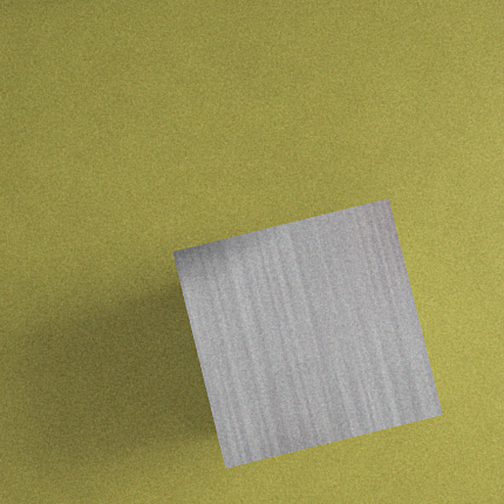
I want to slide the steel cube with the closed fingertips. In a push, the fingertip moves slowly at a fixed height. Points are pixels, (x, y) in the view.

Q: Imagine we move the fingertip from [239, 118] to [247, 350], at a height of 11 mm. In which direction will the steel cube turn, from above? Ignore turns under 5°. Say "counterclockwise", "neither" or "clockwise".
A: counterclockwise
